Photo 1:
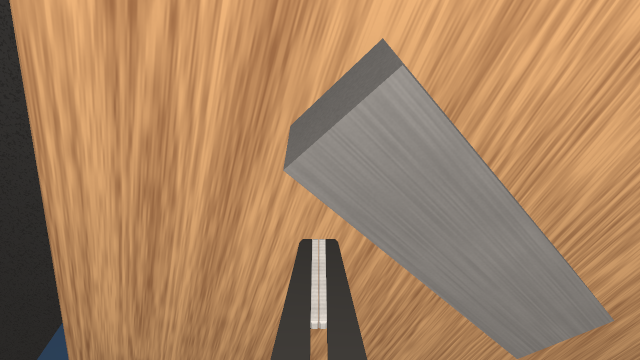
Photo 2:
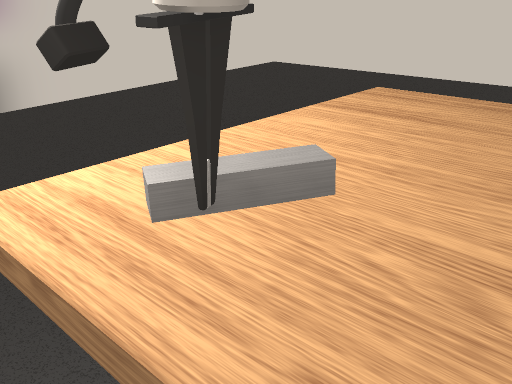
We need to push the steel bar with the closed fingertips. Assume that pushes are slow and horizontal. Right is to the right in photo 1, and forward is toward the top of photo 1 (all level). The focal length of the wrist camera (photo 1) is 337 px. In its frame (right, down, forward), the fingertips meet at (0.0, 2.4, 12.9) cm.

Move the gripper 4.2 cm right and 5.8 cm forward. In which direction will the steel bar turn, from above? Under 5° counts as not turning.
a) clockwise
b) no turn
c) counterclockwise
a

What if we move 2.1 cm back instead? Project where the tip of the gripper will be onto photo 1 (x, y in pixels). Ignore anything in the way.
(318, 279)

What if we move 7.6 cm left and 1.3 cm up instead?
(101, 270)

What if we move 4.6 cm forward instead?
(318, 134)

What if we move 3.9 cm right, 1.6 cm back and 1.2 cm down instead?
(407, 249)

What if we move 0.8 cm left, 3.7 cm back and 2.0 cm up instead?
(300, 345)
